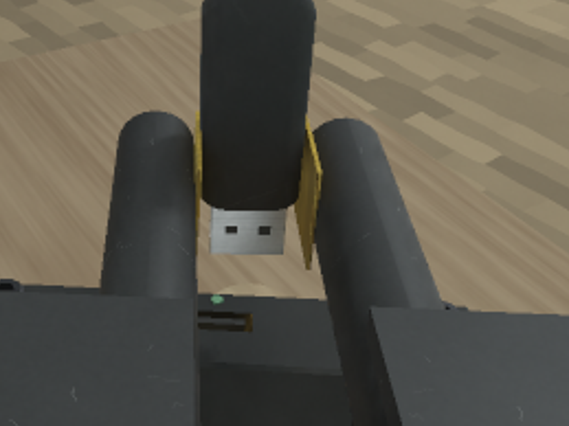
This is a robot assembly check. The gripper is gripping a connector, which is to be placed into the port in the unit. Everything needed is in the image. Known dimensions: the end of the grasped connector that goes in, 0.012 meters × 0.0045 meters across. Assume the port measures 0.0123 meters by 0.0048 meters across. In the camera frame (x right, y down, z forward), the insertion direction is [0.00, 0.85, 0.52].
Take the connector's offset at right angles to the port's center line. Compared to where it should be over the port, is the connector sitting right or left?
right

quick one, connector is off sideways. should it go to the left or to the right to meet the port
to the left

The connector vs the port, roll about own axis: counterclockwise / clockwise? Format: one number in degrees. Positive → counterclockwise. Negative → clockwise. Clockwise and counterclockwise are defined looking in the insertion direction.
2

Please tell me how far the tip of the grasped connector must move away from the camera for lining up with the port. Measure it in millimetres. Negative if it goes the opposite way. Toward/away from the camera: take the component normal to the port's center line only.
-2

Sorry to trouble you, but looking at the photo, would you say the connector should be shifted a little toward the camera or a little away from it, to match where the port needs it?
toward

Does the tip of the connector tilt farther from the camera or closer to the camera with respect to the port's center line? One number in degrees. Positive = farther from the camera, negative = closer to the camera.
8

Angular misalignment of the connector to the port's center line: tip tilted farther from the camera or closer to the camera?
farther

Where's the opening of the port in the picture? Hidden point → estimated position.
[216, 320]

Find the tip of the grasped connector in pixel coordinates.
[245, 245]

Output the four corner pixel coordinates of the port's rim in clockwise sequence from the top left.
[181, 309], [252, 313], [253, 332], [180, 328]

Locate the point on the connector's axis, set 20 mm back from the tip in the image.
[250, 152]

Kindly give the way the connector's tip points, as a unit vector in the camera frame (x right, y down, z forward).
[0.03, 0.78, 0.63]

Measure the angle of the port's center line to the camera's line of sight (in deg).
48

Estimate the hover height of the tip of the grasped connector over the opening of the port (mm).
15

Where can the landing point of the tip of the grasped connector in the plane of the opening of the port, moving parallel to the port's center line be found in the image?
[240, 313]

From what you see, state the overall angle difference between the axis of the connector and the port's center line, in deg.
8
